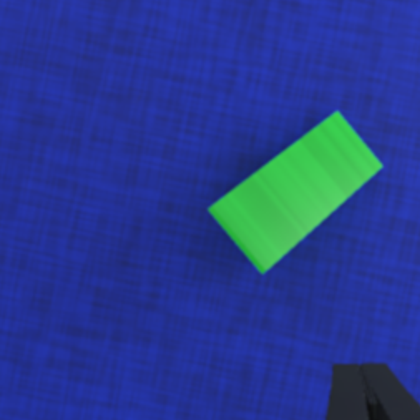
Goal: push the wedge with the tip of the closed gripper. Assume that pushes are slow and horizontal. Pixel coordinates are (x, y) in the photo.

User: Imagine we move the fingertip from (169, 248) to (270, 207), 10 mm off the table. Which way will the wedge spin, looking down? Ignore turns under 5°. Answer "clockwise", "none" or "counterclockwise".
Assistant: none
